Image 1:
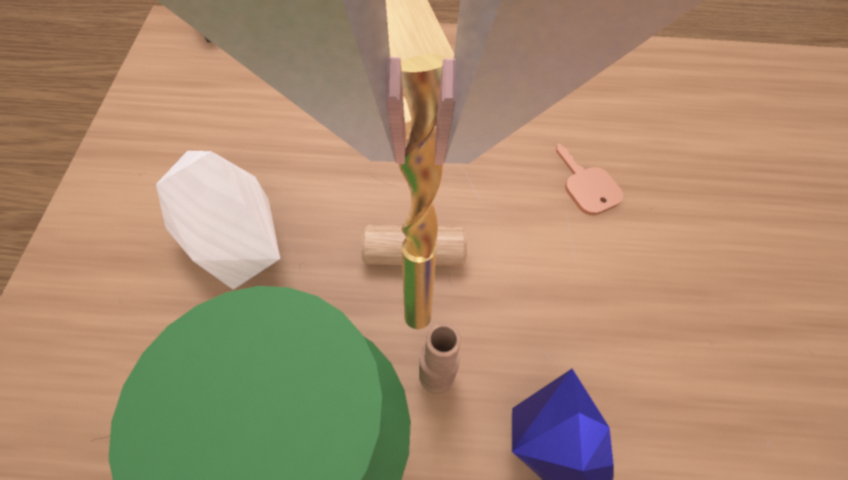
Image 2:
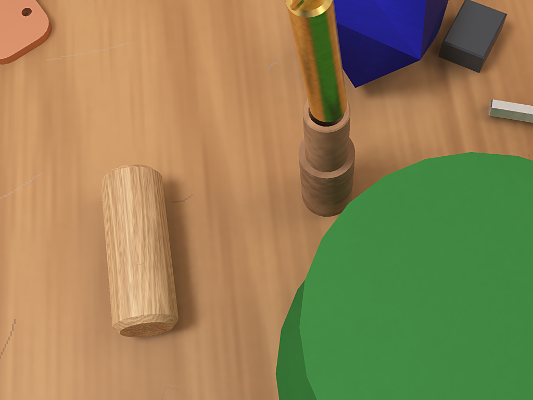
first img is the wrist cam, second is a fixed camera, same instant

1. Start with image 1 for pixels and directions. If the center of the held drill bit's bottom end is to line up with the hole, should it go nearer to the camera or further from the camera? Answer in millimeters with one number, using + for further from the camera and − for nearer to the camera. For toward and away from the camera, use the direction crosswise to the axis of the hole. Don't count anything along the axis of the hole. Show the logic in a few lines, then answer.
Image 1: leading end at (417, 317), hole at (443, 339)
Image 2: leading end at (328, 107), hole at (326, 110)
Let g be the gap along the axis, d the offset away from image 1's camera, and s the offset to the right in image 1
s ≈ -9.9 mm
In image 1 it looks 5.2 mm out along the axis: 0.3 g + 0.95 d + 0.09 s = 5.2
In image 2 it looks 0.8 mm out along the axis: 0.49 g - 0.07 d + 0.87 s = 0.8
Solving: g = 19.3 mm, d = 0.3 mm
=> -0.3

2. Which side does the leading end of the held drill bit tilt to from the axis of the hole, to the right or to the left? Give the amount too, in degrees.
right, 1°

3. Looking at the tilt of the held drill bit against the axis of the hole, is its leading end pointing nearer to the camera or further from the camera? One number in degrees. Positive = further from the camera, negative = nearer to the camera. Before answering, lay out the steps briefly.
If it were straight, the held drill bit would be seen about 19° from end-on
It's seen about 24° from end-on
Its top leans 24 - 19 = 5° further from the camera, so its leading end points nearer to the camera
=> -5

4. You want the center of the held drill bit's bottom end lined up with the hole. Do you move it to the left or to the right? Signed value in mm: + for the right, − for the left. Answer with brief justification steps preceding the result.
Leading end at (417, 317), hole at (443, 339)
Gap along the axis ≈ 19.4 mm
Pushed straight in, it lands at (417, 335)
Its miss has a component of 26.6 px to the left
Scale that way ≈ 2.69 px/mm
Offset = 26.6 / 2.69 = 9.9 mm
=> 9.9

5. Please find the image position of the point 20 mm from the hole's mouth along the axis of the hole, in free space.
(447, 321)

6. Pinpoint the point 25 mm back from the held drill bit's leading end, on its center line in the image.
(418, 282)

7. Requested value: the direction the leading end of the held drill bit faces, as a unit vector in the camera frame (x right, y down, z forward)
[-0.02, 0.55, 0.83]

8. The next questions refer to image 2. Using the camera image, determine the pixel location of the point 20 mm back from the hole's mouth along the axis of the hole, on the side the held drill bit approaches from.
(326, 70)

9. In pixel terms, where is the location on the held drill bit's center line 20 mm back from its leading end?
(320, 63)

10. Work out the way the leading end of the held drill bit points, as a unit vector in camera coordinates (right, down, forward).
[0.16, 0.36, 0.92]

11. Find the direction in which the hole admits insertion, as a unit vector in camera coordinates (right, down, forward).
[0.08, 0.38, 0.92]

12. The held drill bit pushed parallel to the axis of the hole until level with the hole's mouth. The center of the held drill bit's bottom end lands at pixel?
(328, 143)

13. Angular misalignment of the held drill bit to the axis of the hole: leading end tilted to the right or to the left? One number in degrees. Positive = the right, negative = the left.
5

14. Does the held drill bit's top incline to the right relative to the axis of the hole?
no
